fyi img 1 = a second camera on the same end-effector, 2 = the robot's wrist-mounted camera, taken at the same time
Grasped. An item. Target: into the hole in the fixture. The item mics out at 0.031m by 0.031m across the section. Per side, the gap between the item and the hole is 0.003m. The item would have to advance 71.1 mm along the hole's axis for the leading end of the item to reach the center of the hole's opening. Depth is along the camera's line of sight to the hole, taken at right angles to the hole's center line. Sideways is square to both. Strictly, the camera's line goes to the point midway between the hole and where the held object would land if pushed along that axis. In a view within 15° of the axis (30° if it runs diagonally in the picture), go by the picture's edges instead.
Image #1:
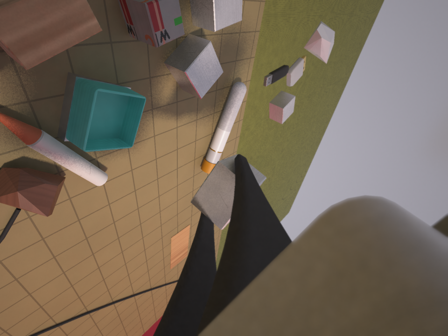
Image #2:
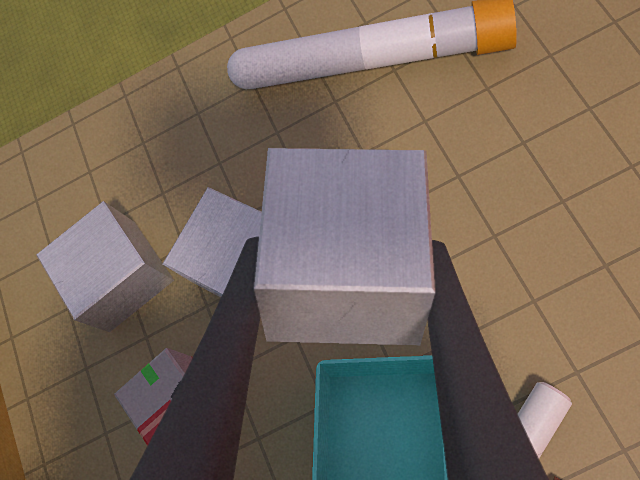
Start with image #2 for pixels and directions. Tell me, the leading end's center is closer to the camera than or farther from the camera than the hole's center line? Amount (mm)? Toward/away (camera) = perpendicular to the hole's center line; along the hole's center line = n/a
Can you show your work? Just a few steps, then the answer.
Image #2: leading end at [344, 276], hole at [378, 421]
Image #1: leading end at [214, 176], hole at [117, 122]
Let g be the gap along the axis, d the offset away from image #2's camera, and s the offset to the right in image #2
s ≈ 9.6 mm
In image #2 it looks 28.8 mm out along the axis: 0.27 g + 0.96 d - 0.09 s = 28.8
In image #1 it looks 61.4 mm out along the axis: 0.72 g + 0.44 d + 0.54 s = 61.4
Solving: g = 71.5 mm, d = 10.8 mm
Final answer: 10.8 mm farther

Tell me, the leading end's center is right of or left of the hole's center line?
right

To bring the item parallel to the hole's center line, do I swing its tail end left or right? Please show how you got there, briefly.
Leading end at [344, 276]
20 mm back along its center line: [345, 227]
If it were straight, that would be at [323, 232]
The difference has a component of 21.4 px right
At about 5.29 px/mm, that's 21.4 / 5.29 = 4.0 mm
Its tail end leans asin(4.0 / 20) = 12° that way, so its leading end points left
Final answer: left
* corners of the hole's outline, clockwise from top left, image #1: [97, 90], [145, 98], [132, 146], [85, 150]
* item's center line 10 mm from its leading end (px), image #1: [227, 186]
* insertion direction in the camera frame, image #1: [-0.83, -0.47, 0.31]
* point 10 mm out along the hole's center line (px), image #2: [373, 413]
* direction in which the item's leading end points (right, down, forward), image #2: [0.02, 0.52, 0.85]
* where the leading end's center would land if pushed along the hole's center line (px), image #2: [389, 374]
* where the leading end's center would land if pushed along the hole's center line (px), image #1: [132, 127]
